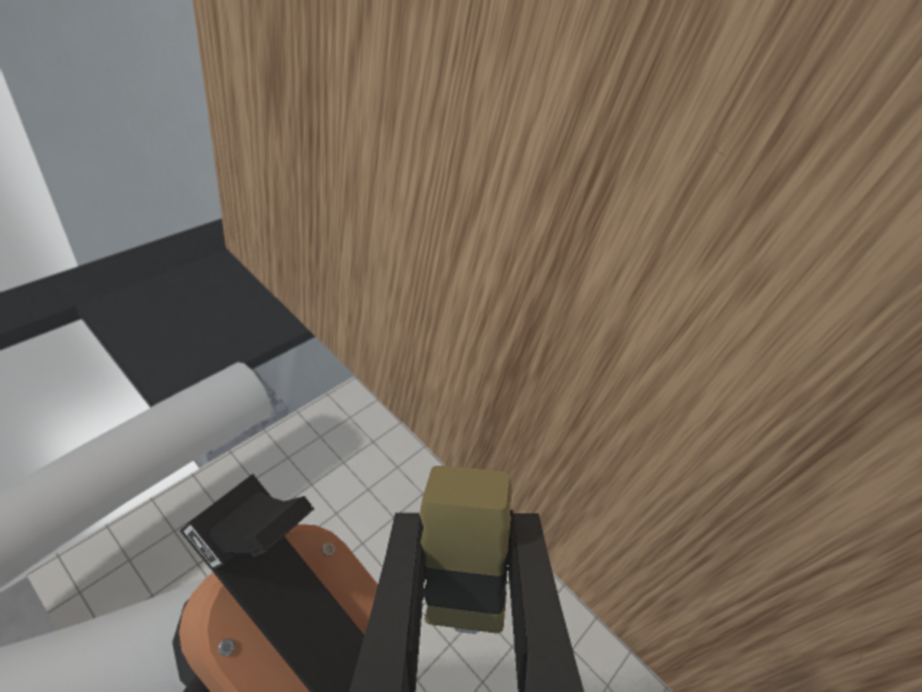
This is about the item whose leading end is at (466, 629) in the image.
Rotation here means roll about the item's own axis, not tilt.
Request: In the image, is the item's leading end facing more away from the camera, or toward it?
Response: Away

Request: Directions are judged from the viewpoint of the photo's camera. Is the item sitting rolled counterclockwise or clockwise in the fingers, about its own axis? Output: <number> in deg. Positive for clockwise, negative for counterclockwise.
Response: 8.0

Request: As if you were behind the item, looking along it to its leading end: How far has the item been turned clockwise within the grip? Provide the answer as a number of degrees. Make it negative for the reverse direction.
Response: 8.0
